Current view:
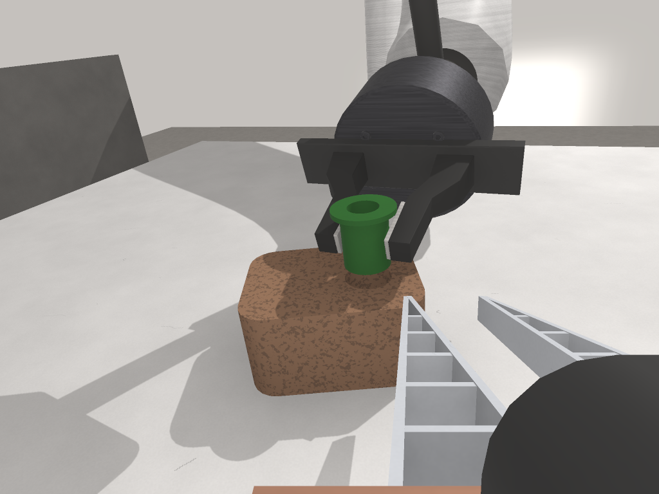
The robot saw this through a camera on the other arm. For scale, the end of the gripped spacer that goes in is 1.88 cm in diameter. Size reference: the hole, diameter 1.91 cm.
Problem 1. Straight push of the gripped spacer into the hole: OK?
Yes. It's lined up and straight, so guide it straight in.
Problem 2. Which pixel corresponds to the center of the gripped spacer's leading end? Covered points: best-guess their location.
(367, 262)
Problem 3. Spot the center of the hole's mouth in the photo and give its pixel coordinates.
(368, 276)
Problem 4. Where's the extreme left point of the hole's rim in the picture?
(344, 277)
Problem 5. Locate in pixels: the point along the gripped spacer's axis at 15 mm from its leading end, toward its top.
(364, 229)
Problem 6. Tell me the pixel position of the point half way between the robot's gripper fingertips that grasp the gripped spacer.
(361, 247)
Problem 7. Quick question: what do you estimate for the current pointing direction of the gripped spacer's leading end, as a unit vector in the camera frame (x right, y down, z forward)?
[0.11, 0.88, 0.46]
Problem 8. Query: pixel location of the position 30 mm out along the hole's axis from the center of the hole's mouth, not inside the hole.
(363, 208)
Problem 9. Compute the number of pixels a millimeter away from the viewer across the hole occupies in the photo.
1.3
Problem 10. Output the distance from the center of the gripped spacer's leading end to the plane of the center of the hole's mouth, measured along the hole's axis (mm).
6 mm
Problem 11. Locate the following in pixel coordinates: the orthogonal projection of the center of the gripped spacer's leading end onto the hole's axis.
(367, 262)
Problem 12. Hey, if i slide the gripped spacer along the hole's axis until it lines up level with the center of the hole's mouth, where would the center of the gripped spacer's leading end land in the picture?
(368, 276)
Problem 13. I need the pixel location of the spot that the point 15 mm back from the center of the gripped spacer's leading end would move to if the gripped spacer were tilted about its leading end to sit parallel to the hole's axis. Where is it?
(365, 228)
